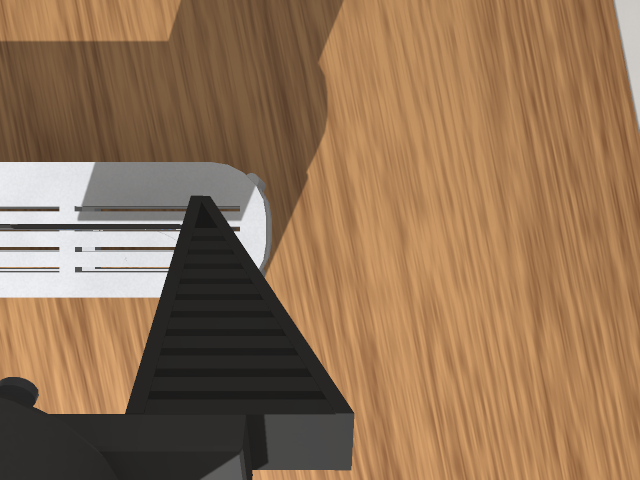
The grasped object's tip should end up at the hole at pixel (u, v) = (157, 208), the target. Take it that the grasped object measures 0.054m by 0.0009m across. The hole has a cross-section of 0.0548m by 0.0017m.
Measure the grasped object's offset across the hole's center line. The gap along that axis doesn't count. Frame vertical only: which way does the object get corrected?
Toward the top
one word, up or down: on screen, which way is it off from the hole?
down
